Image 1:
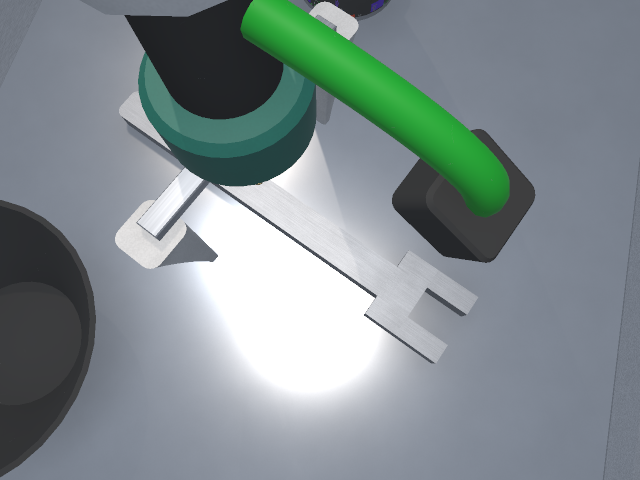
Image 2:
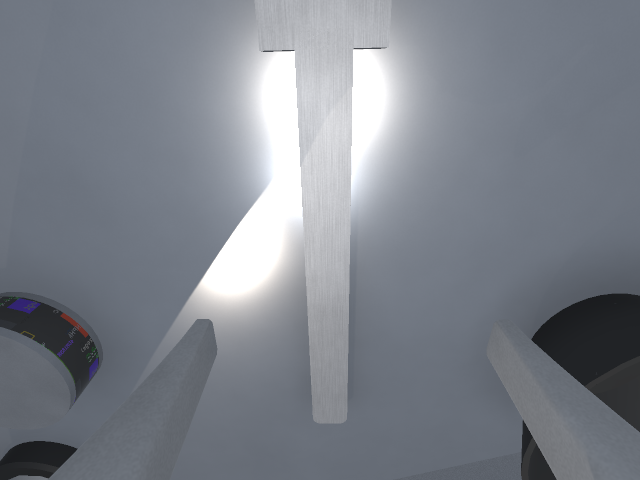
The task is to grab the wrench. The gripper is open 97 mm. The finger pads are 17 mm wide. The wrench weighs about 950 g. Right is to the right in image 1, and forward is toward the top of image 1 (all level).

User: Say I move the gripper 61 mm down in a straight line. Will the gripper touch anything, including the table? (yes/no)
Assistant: no
